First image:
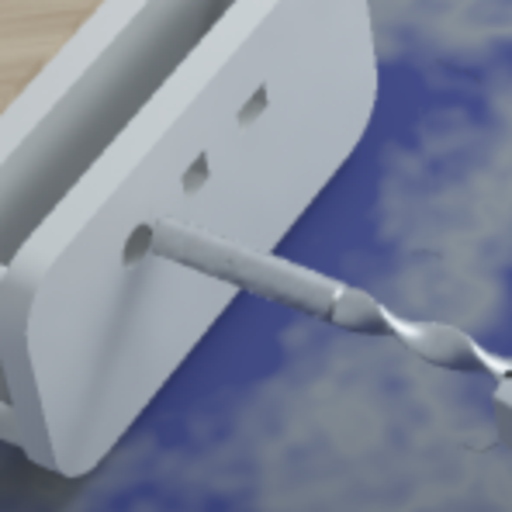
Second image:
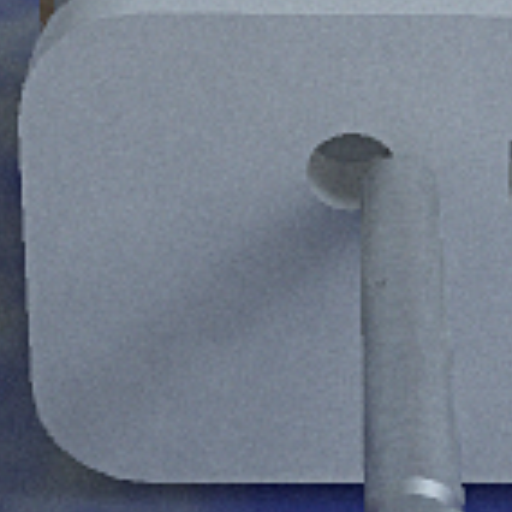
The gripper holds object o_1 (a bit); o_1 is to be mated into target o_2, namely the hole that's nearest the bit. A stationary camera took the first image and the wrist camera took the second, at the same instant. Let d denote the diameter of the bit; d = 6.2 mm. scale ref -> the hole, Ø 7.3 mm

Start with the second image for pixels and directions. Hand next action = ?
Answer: Move the bit 4 mm to the left. Then guide it straight in.
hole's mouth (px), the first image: (136, 246)
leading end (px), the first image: (158, 232)
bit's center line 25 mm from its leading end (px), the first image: (301, 288)
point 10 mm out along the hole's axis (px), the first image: (193, 268)
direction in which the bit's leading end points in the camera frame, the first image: [-0.90, -0.31, 0.30]
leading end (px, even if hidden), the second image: (399, 184)
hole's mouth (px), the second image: (351, 172)
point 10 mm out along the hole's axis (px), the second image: (352, 259)
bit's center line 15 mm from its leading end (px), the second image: (405, 322)
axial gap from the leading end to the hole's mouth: 1 mm
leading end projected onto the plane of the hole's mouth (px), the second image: (398, 173)
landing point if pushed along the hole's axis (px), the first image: (150, 229)

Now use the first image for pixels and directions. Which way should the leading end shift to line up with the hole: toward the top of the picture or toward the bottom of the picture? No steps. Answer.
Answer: down

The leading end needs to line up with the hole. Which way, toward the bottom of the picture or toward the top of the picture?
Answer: down
